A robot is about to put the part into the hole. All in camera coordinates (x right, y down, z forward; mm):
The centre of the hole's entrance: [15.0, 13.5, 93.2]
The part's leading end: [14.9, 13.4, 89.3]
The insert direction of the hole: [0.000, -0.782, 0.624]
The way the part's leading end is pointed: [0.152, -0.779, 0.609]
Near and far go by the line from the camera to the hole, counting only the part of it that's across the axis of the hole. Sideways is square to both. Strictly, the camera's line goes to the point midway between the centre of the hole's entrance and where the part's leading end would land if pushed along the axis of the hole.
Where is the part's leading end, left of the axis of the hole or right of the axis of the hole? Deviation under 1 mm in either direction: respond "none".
none
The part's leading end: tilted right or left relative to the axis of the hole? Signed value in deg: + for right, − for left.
8.7
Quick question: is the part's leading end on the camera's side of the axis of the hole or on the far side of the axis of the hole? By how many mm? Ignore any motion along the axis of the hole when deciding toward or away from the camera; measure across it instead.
camera's side, 3.0 mm
